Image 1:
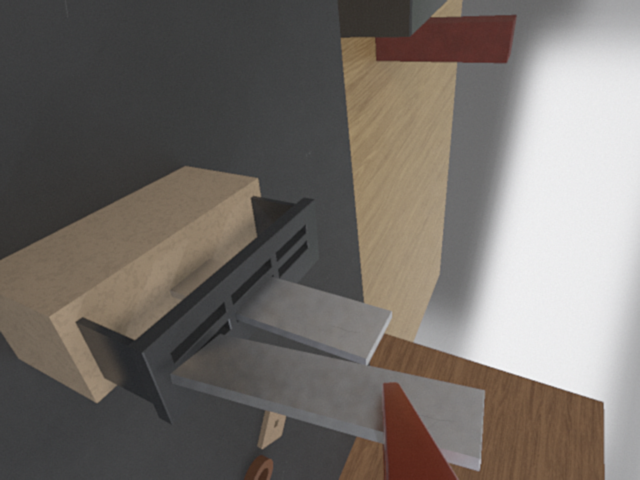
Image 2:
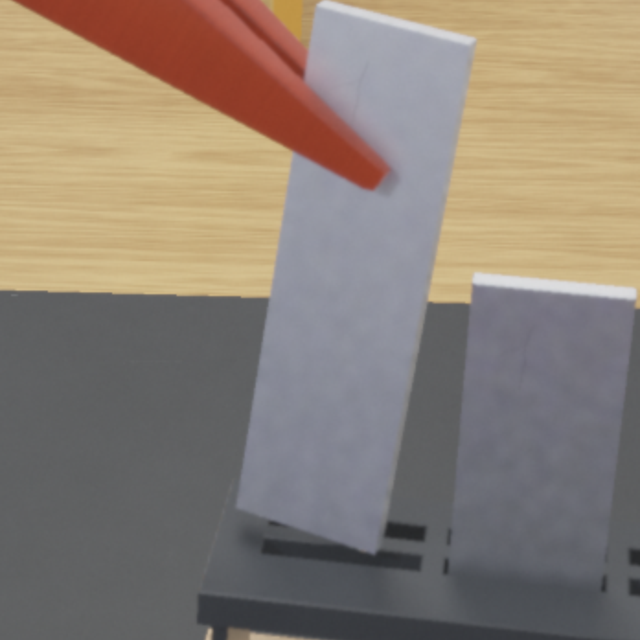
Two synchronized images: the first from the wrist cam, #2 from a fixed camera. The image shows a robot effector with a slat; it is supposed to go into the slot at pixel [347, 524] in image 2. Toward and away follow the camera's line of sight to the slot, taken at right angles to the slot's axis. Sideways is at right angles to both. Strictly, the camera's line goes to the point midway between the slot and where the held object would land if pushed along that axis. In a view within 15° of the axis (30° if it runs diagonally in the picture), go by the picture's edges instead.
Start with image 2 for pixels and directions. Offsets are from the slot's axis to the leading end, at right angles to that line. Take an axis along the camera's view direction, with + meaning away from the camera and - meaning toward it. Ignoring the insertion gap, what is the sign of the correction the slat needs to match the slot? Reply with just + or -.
+
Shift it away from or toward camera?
Away
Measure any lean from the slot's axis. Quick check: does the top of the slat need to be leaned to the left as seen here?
Yes.
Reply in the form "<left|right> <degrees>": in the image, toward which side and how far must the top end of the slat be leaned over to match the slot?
left 6
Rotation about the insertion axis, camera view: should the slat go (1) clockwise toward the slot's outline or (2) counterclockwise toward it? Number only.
2
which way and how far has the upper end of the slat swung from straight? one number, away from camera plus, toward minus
+4°
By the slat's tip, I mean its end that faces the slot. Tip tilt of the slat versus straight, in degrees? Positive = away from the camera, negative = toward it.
-4°
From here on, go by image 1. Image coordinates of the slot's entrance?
[201, 331]
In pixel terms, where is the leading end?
[197, 356]
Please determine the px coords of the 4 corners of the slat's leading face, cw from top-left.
[169, 373], [219, 334], [220, 342], [171, 383]
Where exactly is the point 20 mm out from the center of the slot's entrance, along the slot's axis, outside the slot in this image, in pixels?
[244, 348]
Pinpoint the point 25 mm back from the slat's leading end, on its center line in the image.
[256, 371]
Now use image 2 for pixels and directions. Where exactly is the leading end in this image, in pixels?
[308, 527]
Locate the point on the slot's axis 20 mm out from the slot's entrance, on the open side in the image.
[352, 430]
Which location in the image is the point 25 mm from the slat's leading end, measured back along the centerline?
[329, 404]
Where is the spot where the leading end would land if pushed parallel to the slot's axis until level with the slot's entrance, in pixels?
[307, 538]
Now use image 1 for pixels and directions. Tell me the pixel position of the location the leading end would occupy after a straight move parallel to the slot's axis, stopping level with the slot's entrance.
[192, 354]
